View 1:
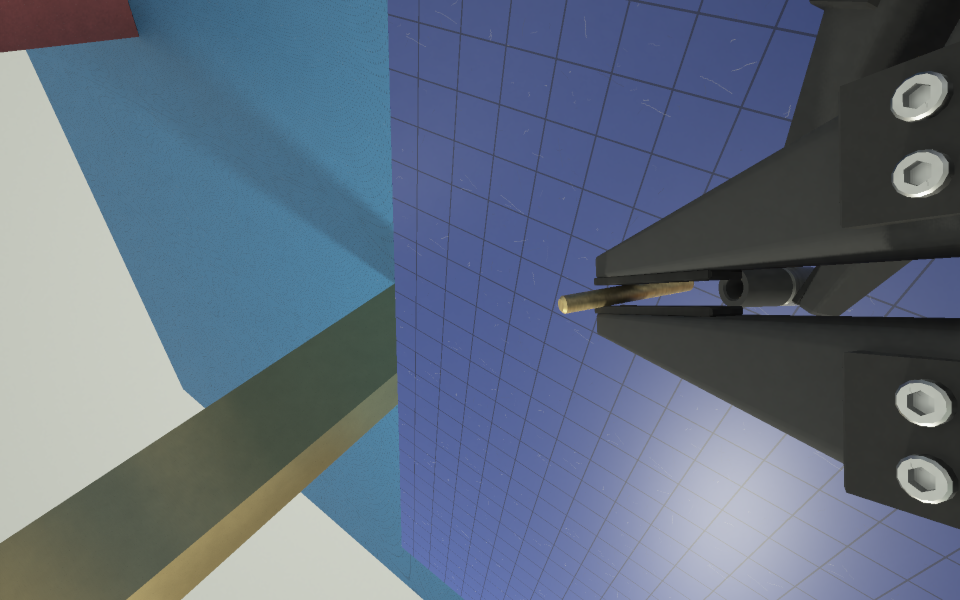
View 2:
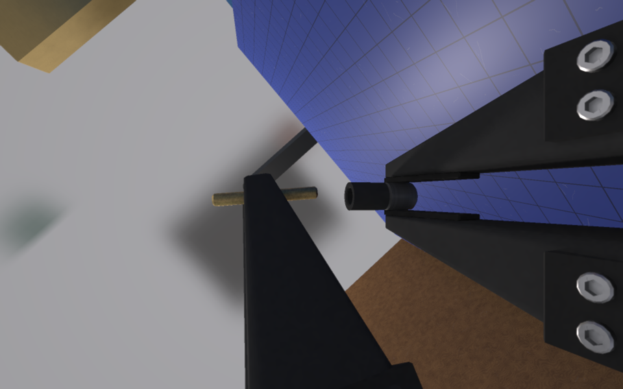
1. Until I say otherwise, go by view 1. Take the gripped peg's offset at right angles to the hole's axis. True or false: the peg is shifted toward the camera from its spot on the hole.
False
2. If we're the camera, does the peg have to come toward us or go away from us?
toward us
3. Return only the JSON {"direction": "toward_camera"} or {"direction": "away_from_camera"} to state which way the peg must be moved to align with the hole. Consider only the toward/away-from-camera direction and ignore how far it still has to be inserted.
{"direction": "toward_camera"}
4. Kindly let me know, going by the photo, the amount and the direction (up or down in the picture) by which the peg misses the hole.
Up, 1.8 mm
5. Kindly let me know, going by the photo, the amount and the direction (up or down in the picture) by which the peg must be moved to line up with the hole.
Down, 1.8 mm
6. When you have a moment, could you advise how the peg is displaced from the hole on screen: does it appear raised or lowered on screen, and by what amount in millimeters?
Raised, 1.8 mm
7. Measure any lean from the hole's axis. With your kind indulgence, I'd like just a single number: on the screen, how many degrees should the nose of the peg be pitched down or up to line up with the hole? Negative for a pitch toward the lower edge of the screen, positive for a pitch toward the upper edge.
-8°
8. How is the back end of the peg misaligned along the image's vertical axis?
Tilted down
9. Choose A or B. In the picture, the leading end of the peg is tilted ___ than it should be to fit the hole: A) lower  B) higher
B
